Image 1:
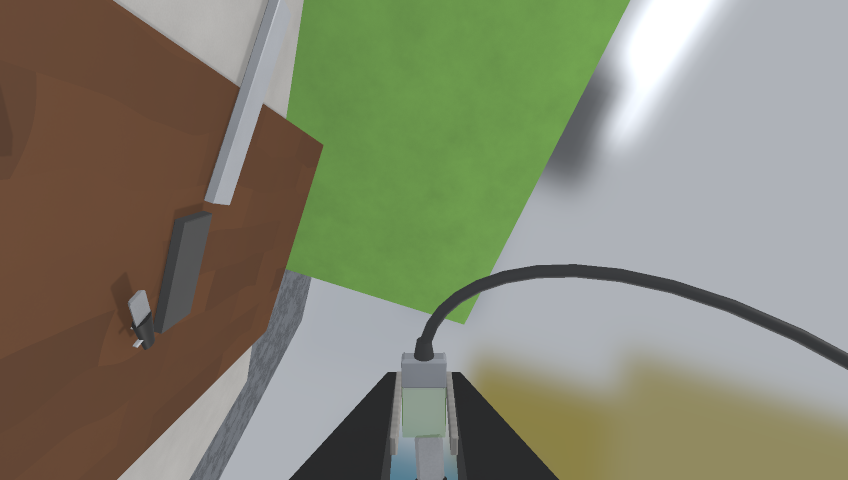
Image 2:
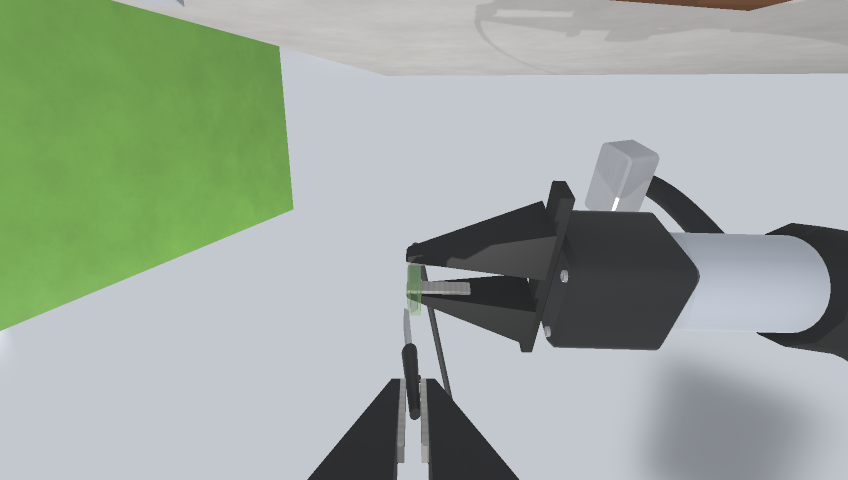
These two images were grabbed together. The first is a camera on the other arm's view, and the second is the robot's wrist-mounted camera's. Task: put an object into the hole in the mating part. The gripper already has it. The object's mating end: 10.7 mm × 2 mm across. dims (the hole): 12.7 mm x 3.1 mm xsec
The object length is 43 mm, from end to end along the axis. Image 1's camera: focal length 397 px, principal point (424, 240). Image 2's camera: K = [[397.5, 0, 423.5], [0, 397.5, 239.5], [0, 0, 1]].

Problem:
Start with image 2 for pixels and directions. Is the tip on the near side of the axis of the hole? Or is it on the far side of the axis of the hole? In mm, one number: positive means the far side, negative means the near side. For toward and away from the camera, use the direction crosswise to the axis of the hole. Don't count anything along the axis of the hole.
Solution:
1.8
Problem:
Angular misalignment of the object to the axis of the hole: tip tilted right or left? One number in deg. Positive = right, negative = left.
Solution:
-5
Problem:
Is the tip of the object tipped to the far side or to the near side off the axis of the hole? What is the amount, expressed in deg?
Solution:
3° to the near side
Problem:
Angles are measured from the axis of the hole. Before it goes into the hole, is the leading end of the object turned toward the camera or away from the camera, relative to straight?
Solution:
toward
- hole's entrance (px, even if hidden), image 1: (423, 431)
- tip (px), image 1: (428, 436)
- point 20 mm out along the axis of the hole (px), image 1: (423, 475)
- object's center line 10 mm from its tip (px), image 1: (429, 459)
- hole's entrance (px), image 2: (414, 303)
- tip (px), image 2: (405, 315)
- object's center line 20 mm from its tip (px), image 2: (409, 355)
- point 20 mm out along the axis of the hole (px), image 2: (414, 340)
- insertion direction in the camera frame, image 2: [-0.02, -0.60, 0.80]
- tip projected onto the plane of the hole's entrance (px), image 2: (406, 306)
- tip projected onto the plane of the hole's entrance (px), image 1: (428, 424)
